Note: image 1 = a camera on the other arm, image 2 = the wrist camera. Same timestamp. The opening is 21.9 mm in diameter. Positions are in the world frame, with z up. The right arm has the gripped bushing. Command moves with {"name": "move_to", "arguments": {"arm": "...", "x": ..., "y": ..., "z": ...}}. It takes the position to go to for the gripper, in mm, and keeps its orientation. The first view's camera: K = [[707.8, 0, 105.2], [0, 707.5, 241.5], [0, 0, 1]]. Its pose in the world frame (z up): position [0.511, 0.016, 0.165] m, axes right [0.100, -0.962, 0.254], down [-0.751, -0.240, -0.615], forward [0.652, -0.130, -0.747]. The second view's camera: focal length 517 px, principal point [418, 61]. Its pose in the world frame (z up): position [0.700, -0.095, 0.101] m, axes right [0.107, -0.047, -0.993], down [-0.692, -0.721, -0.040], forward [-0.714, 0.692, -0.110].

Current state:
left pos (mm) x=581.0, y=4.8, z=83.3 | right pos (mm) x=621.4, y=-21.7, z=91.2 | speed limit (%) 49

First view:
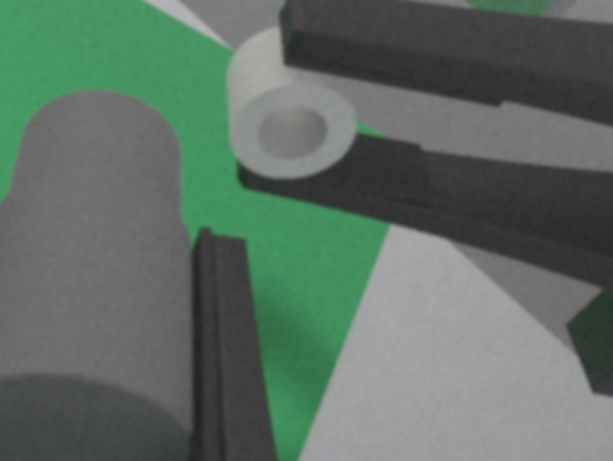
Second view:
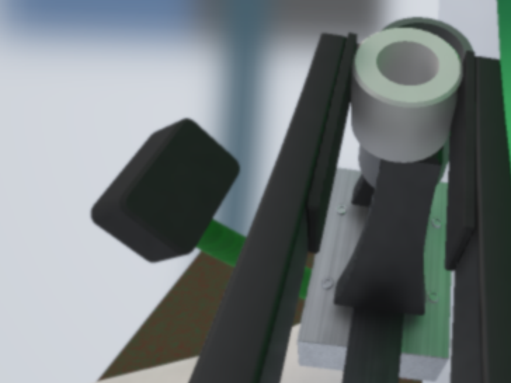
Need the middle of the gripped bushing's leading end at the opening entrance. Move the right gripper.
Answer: {"name": "move_to", "arguments": {"arm": "right", "x": 612.3, "y": 10.2, "z": 82.9}}
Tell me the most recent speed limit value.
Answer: 49%
